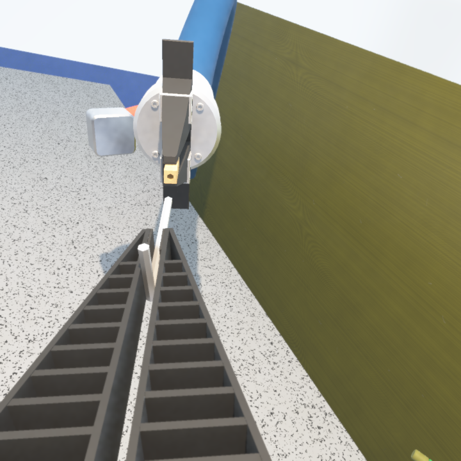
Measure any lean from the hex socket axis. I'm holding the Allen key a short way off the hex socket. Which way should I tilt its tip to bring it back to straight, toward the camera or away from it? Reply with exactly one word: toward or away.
away

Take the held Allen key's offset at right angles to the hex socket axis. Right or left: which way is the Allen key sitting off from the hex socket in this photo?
right

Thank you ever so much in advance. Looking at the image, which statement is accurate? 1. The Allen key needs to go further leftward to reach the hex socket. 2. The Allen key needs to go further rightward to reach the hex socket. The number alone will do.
1

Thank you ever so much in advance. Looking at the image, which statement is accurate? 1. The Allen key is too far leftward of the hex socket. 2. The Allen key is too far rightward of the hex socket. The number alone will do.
2
